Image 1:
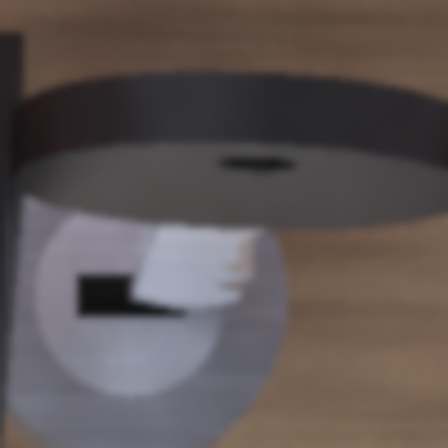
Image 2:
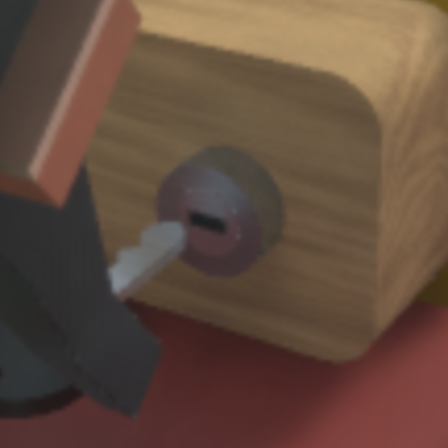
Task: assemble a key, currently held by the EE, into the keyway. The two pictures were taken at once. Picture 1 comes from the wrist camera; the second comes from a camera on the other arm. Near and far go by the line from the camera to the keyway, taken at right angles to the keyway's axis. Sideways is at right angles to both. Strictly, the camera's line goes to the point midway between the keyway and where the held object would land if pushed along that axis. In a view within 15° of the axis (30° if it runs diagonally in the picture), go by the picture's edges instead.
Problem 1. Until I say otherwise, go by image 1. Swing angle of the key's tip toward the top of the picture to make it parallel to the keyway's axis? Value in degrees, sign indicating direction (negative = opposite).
0
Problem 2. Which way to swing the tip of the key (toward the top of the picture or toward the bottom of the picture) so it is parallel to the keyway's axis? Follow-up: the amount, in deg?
0°
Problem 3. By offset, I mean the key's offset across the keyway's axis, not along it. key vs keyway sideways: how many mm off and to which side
3.2 mm, right
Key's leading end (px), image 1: [183, 286]
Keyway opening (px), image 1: [130, 294]
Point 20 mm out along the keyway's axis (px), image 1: [148, 245]
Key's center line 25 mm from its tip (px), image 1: [213, 220]
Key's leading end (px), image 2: [177, 228]
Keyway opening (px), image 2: [207, 222]
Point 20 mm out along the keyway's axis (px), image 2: [143, 276]
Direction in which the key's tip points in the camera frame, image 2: [0.55, -0.44, 0.72]
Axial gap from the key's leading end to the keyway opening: 4.6 mm
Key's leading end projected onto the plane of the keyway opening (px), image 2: [191, 217]
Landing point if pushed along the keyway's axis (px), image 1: [178, 297]
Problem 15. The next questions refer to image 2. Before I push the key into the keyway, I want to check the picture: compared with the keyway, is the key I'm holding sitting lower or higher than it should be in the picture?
higher
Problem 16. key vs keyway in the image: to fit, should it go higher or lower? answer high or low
low
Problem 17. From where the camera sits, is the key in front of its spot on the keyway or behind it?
behind
